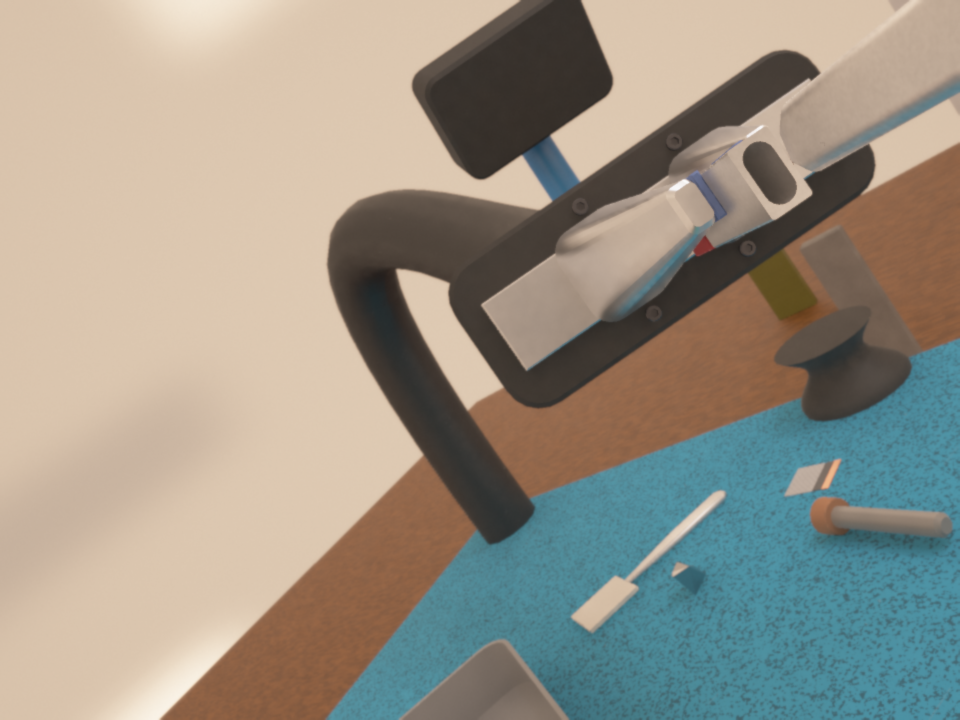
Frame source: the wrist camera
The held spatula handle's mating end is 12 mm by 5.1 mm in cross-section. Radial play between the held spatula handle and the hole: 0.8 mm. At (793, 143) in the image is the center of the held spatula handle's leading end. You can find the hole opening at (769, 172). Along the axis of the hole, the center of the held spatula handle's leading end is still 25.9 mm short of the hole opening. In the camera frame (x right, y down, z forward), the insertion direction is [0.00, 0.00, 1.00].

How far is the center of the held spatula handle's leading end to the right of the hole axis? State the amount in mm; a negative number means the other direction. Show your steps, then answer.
Leading end at (793, 143), hole at (769, 172)
Gap along the axis ≈ 25.9 mm
Pushed straight in, it lands at (737, 182)
Its miss has a component of 32.3 px left
Scale that way ≈ 5.11 px/mm
Offset = 32.3 / 5.11 = 6.3 mm
So: -6.3

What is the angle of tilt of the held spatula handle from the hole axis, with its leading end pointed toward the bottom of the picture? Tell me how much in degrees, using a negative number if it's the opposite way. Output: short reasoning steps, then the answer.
Leading end at (793, 143)
30 mm back along its center line: (910, 63)
If it were straight, that would be at (900, 69)
The difference has a component of 6.2 px toward the top of the picture
At about 8.34 px/mm, that's 6.2 / 8.34 = 0.7 mm
Its tail end leans asin(0.7 / 30) = 1° that way, so its leading end points toward the bottom of the picture
So: 1

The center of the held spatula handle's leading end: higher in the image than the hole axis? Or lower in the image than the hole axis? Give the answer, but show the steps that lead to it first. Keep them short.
Leading end at (793, 143), hole at (769, 172)
Gap along the axis ≈ 25.9 mm
Pushed straight in, it lands at (737, 182)
Its miss has a component of 9.1 px toward the bottom of the picture
Scale that way ≈ 5.11 px/mm
Offset = 9.1 / 5.11 = 1.8 mm
So: lower

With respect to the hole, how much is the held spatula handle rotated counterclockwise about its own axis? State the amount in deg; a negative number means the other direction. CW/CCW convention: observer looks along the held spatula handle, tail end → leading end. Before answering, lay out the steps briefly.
Across its leading end, its midline runs from (784, 122) to (802, 163)
Matched to the hole, that would run from (781, 124) to (806, 161)
So it's rolled about 11° clockwise
So: -11

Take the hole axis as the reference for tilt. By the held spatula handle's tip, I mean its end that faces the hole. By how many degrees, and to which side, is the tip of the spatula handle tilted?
2° to the left

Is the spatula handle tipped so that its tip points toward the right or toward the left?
Its tip points toward the left.

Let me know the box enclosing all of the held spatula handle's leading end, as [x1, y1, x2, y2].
[779, 122, 808, 164]

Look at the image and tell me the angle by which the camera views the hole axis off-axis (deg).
25 degrees

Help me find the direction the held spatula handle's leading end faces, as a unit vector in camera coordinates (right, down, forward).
[-0.04, 0.02, 1.00]

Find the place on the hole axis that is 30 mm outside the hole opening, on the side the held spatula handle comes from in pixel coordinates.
(845, 123)

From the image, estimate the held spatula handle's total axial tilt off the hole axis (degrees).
3 degrees
